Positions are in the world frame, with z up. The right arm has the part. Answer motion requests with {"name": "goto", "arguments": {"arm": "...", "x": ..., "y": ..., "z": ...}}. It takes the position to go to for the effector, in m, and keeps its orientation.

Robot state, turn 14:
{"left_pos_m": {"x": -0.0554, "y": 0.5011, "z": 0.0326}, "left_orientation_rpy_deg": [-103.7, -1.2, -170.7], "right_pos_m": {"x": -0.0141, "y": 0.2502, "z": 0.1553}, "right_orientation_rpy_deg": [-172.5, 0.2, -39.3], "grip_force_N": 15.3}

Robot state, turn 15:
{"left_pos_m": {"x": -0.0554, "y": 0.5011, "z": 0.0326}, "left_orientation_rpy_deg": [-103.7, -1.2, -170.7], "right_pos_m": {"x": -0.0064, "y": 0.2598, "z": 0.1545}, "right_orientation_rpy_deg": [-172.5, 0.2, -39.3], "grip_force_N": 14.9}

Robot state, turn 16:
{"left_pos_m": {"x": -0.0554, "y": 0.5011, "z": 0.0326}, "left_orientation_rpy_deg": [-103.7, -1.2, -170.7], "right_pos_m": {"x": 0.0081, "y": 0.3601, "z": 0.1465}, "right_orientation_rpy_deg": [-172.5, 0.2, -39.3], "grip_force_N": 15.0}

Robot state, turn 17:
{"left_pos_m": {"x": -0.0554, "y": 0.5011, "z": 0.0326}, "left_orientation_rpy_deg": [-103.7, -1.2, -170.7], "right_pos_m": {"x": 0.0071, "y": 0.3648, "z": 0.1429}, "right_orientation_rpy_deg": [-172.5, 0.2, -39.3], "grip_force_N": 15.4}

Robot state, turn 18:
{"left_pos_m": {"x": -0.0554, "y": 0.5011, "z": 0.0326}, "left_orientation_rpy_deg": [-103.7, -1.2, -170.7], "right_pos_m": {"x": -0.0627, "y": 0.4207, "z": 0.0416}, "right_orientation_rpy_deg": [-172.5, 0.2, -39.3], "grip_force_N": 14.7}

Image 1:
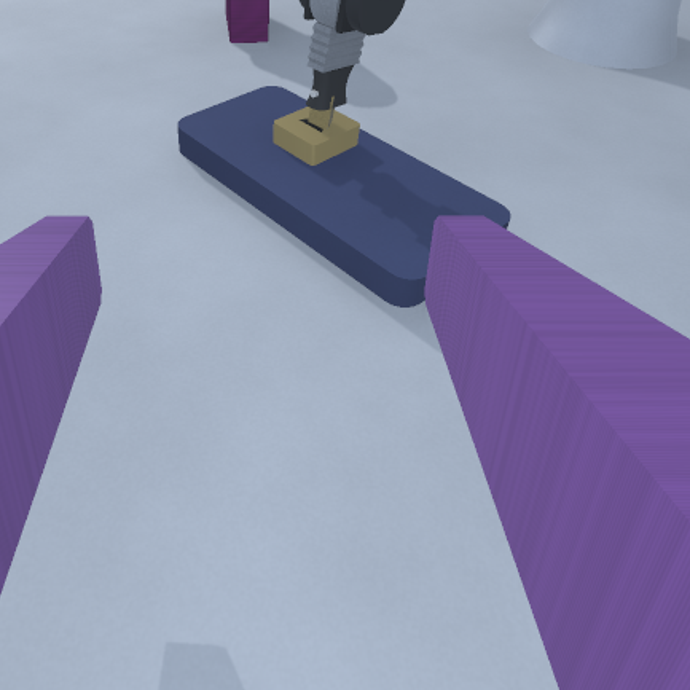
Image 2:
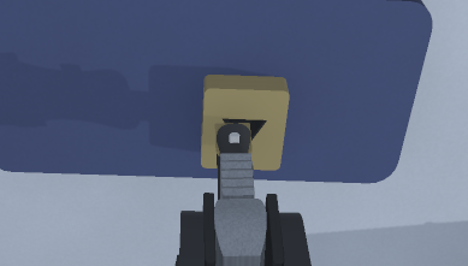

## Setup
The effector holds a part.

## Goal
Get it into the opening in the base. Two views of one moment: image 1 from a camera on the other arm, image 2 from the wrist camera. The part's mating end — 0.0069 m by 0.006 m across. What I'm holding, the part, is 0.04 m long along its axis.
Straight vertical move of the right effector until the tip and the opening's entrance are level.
{"name": "goto", "arguments": {"arm": "right", "x": -0.0627, "y": 0.4207, "z": 0.0410}}

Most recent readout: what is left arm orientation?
[-103.7, -1.2, -170.7]
